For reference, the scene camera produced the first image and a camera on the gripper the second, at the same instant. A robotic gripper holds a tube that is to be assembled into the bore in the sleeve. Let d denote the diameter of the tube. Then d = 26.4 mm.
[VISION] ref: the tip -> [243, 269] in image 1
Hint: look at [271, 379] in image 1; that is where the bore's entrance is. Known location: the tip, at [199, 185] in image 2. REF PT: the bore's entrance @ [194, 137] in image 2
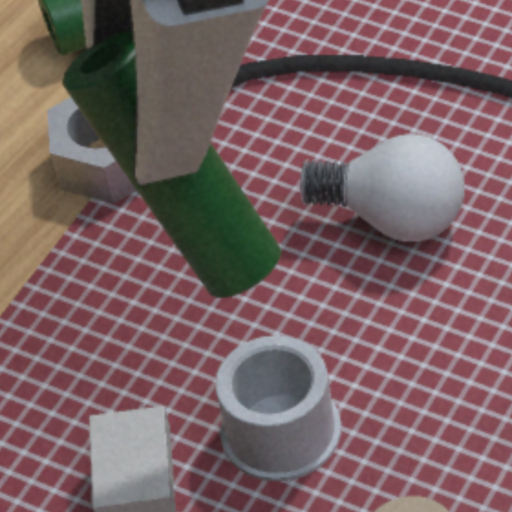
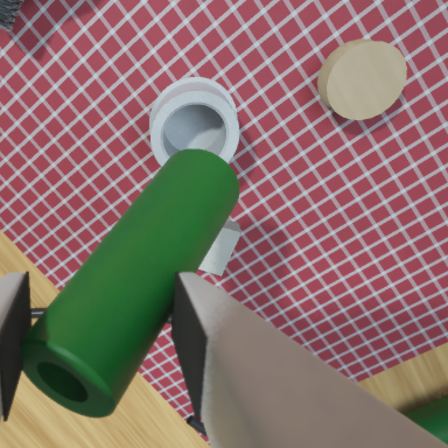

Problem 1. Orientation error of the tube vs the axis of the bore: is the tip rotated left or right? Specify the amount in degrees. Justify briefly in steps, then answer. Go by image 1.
Tip at [243, 269]
50 mm back along its center line: [158, 144]
If it were straight, that would be at [222, 159]
The difference has a component of 60.3 px left
At about 3.44 px/mm, that's 60.3 / 3.44 = 17.5 mm
Its tail end leans asin(17.5 / 50) = 20° that way, so its tip points right
=> Right, 20°

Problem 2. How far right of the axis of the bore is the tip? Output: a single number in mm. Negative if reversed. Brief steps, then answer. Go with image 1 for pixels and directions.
Tip at [243, 269], bore at [271, 379]
Gap along the axis ≈ 58.5 mm
Pushed straight in, it lands at [266, 381]
Its miss has a component of 5.6 px left
Scale that way ≈ 3.02 px/mm
Offset = 5.6 / 3.02 = 1.9 mm
=> -1.9

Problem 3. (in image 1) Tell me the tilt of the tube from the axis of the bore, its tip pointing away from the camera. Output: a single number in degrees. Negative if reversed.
-20
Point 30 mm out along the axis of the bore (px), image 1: [260, 323]
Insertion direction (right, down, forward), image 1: [0.02, 0.58, 0.81]
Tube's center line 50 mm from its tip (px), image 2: [127, 288]
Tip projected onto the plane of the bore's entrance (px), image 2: [194, 142]

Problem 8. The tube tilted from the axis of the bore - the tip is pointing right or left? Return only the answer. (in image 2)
Right

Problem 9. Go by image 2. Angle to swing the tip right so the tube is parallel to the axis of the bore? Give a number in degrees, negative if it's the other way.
-22
